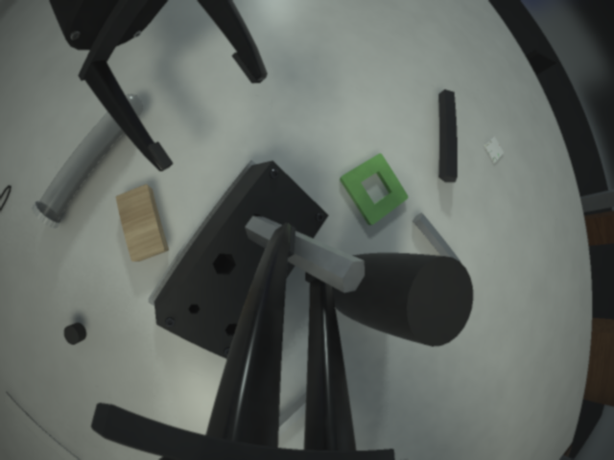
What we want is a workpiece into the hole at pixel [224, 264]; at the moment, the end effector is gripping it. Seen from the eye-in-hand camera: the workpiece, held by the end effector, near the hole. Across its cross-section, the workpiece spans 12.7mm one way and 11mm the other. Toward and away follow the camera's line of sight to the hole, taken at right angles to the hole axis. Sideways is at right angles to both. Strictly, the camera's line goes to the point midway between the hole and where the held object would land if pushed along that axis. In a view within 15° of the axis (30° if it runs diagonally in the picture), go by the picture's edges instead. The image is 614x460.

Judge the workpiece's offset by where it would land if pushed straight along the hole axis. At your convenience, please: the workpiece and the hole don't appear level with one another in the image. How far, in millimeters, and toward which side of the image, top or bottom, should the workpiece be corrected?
Toward the bottom, 24.2 mm
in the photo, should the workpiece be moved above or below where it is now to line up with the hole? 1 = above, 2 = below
2
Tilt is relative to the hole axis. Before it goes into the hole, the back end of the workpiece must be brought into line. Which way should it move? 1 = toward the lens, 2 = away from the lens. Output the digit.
1
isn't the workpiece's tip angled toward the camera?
yes
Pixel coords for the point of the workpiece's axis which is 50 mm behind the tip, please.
(333, 266)
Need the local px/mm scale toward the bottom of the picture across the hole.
1.9
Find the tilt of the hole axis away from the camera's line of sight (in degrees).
20.9°
